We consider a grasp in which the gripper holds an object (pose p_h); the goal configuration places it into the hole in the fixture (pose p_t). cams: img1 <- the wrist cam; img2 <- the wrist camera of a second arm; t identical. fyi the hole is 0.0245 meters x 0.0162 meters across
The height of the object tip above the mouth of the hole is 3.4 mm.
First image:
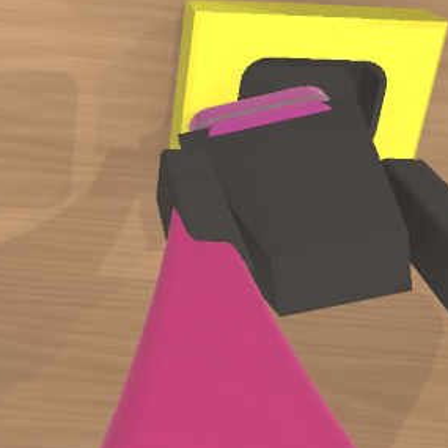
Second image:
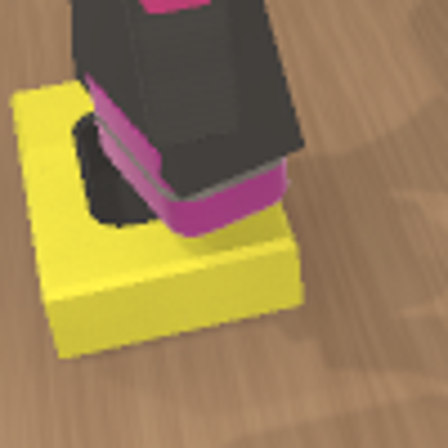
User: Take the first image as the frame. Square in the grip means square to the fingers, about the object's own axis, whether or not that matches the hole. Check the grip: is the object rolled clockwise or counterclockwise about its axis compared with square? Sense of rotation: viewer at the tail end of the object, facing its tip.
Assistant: Counterclockwise

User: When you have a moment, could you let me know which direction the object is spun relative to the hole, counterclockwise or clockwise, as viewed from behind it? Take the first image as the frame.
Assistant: Counterclockwise

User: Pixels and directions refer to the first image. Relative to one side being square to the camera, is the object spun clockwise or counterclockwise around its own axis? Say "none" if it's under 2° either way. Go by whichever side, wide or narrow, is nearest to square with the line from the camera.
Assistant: Clockwise

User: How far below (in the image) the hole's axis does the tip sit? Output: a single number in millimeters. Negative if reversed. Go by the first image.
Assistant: 4.1

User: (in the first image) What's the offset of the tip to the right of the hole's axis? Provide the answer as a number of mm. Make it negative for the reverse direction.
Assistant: -9.5

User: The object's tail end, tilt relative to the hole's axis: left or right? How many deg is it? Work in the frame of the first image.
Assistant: Left, 1°
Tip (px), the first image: [259, 136]
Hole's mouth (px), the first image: [309, 106]
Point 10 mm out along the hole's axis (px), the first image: [328, 128]
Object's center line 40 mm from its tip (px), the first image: [333, 259]
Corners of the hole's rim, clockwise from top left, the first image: [248, 60], [386, 66], [367, 150], [235, 145]
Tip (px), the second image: [194, 170]
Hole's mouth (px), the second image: [149, 157]
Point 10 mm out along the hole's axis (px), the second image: [136, 91]
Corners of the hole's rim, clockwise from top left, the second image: [75, 117], [193, 93], [230, 200], [99, 228]
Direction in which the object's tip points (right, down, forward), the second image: [0.06, 0.71, 0.70]
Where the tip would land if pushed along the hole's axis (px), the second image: [197, 192]
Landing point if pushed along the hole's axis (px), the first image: [254, 128]
